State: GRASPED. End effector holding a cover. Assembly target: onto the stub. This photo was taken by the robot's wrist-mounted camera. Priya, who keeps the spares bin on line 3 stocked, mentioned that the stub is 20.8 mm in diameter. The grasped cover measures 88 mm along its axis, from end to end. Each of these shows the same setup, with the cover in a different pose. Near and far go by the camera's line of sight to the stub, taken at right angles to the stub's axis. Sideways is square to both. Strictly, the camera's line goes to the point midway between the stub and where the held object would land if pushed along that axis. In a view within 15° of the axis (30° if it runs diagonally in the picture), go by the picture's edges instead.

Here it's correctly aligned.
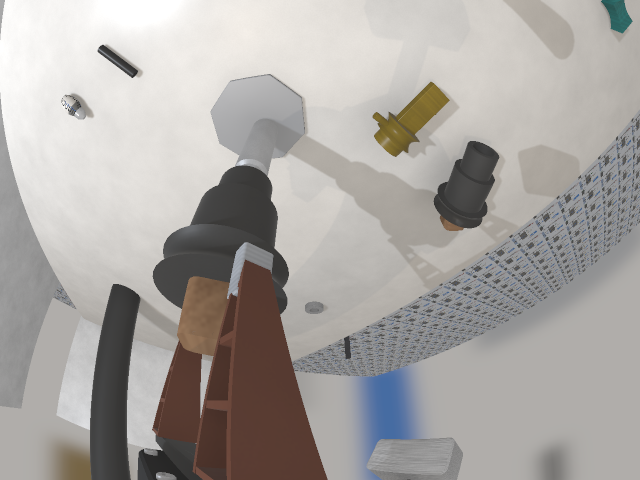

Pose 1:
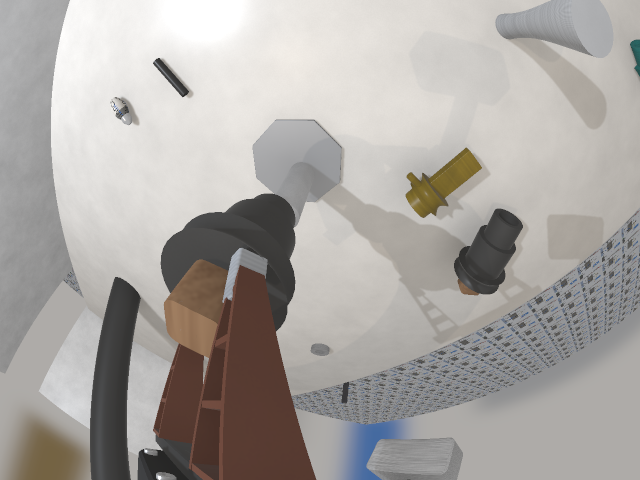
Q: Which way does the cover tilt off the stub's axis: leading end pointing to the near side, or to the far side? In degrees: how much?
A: Far side, 9 deg
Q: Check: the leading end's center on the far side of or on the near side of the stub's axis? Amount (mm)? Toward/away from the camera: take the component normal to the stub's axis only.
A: Near side, 2.3 mm
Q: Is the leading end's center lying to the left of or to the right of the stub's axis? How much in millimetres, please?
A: Left, 6.4 mm
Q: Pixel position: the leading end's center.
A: [270, 217]
